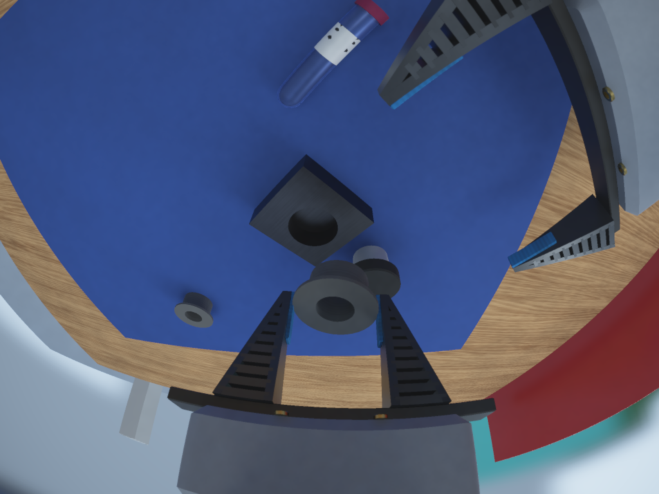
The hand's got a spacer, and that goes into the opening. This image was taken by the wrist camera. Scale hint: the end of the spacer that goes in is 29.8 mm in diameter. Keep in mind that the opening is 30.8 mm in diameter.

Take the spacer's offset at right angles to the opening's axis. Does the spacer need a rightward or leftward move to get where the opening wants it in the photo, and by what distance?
Leftward, 16.2 mm
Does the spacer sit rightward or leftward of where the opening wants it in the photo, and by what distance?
Rightward, 16.2 mm
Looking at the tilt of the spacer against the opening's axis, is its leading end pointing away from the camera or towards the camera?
Away
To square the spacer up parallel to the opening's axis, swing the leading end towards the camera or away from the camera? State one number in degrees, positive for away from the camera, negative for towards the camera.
-5
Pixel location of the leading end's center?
x=339, y=282
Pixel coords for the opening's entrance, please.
x=312, y=227
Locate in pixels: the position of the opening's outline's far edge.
x=312, y=246
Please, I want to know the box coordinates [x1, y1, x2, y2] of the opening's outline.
[288, 207, 337, 246]
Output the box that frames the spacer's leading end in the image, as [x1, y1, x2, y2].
[310, 259, 368, 301]
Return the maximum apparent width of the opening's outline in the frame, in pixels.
50 px
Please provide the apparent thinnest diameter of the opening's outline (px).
38 px
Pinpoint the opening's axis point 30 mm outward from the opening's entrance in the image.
x=308, y=263
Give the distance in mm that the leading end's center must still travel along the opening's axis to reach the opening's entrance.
42.6 mm
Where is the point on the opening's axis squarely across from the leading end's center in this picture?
x=307, y=281
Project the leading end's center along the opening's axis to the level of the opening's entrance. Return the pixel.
x=339, y=228
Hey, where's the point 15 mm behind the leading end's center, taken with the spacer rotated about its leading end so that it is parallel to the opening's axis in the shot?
x=338, y=306
